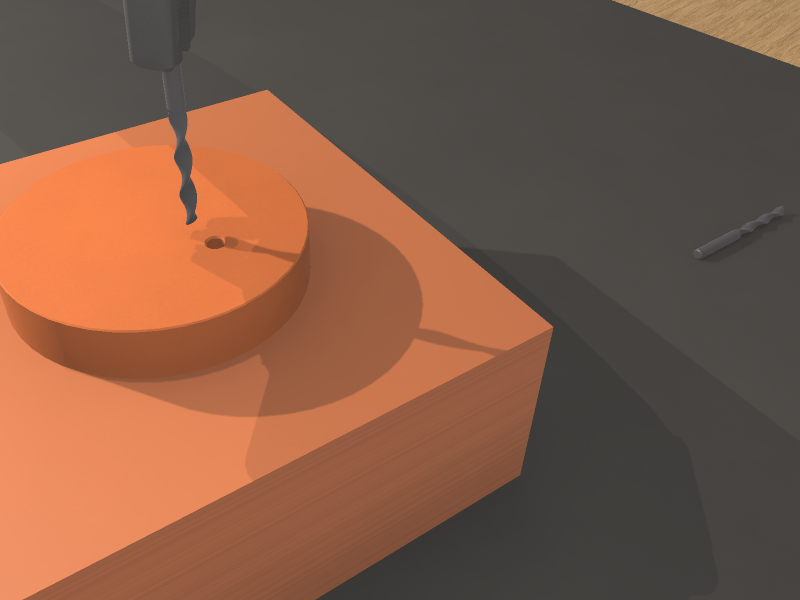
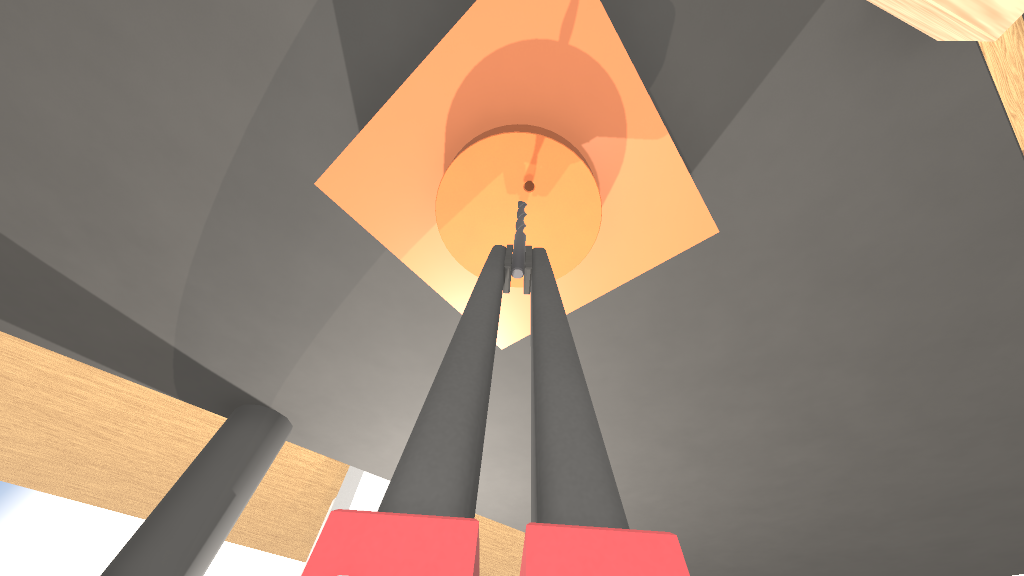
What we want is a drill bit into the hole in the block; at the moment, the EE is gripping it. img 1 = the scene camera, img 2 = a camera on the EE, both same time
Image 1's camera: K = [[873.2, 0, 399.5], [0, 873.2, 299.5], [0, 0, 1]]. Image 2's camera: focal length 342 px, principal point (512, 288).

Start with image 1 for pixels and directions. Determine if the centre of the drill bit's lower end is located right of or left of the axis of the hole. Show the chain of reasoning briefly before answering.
Leading end at (191, 220), hole at (215, 242)
Gap along the axis ≈ 4.4 mm
Pushed straight in, it lands at (193, 233)
Its miss has a component of 21.0 px left
Scale that way ≈ 3.91 px/mm
Offset = 21.0 / 3.91 = 5.4 mm
Answer: Left
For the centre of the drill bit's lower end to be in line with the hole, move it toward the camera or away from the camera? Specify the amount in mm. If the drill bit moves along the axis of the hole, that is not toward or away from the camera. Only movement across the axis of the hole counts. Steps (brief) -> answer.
Image 1: leading end at (191, 220), hole at (215, 242)
Image 2: leading end at (522, 203), hole at (529, 186)
Let g be the gap along the axis, d the offset away from image 1's camera, and s the offset to the right in image 1
s ≈ -5.4 mm
In image 1 it looks 6.3 mm out along the axis: 0.8 g + 0.6 d + 0.01 s = 6.3
In image 2 it looks -2.8 mm across the axis (right is positive): -0.96 d - 0.29 s = -2.8
Solving: g = 4.5 mm, d = 4.5 mm
Answer: Toward, 4.5 mm
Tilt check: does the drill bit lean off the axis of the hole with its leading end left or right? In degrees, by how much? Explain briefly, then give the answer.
Leading end at (191, 220)
30 mm back along its center line: (177, 117)
If it were straight, that would be at (177, 117)
The difference has a component of 0.0 px left
At about 4.33 px/mm, that's 0.0 / 4.33 = 0.0 mm
Its back end leans asin(0.0 / 30) = 0° that way
Answer: 0°
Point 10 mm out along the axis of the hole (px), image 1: (211, 210)
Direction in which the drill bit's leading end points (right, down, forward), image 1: [-0.05, 0.75, 0.66]
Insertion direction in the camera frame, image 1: [-0.05, 0.75, 0.66]
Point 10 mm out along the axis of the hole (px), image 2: (529, 194)
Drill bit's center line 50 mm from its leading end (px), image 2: (518, 259)
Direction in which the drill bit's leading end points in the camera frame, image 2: [0.05, -0.59, 0.81]
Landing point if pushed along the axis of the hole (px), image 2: (522, 199)
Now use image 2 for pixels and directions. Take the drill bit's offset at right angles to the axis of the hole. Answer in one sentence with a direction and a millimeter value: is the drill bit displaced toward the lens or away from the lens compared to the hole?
It is displaced 6.6 mm away from the lens.
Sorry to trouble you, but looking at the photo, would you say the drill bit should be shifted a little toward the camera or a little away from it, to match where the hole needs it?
toward
